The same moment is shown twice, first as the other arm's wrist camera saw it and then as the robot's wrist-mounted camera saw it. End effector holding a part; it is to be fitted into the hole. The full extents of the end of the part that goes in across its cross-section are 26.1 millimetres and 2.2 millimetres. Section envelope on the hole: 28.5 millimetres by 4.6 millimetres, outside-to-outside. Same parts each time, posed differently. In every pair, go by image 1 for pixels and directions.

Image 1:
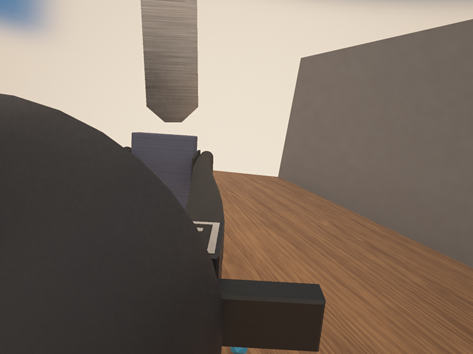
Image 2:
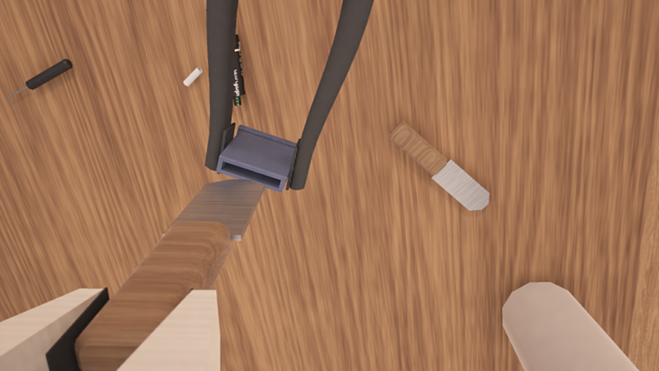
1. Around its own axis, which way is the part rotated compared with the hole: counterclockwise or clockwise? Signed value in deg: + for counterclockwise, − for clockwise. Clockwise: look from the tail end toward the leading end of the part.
18
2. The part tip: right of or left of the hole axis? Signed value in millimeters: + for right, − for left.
4
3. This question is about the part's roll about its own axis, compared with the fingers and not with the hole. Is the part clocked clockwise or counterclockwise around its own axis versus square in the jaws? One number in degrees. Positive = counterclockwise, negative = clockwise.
0

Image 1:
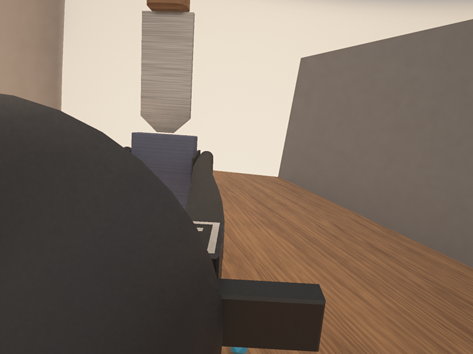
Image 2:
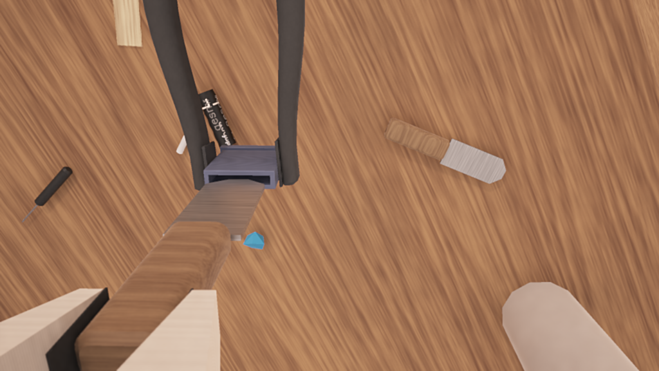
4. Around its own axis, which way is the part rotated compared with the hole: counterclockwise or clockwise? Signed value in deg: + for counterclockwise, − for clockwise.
0
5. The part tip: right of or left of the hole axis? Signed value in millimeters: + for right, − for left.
0
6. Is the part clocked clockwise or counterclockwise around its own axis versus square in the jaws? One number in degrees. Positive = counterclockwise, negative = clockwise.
0

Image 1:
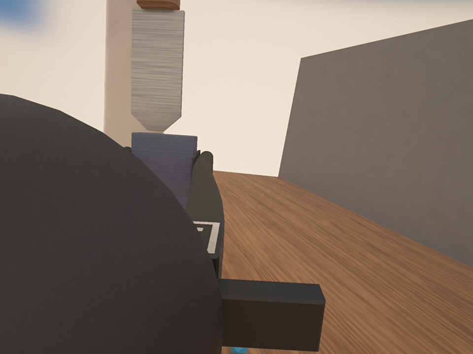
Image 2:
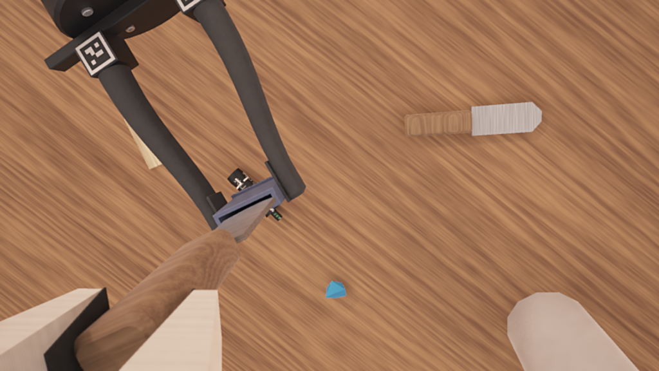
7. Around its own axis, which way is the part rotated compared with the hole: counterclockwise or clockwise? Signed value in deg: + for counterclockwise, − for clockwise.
1
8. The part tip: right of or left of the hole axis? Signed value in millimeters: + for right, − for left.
-5
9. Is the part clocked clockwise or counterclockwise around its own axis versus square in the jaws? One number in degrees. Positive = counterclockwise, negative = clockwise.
27

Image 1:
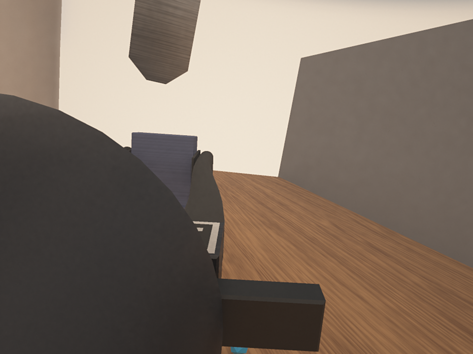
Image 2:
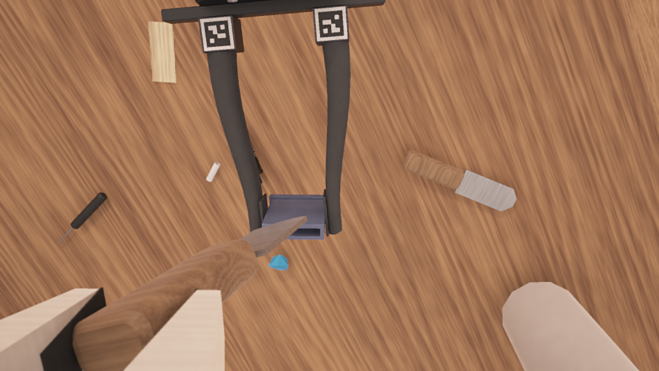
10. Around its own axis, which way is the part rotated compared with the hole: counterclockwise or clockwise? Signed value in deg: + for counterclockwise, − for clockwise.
19
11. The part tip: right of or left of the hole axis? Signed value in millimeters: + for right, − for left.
-5
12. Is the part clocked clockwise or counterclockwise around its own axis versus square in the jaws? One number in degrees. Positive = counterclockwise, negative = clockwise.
18
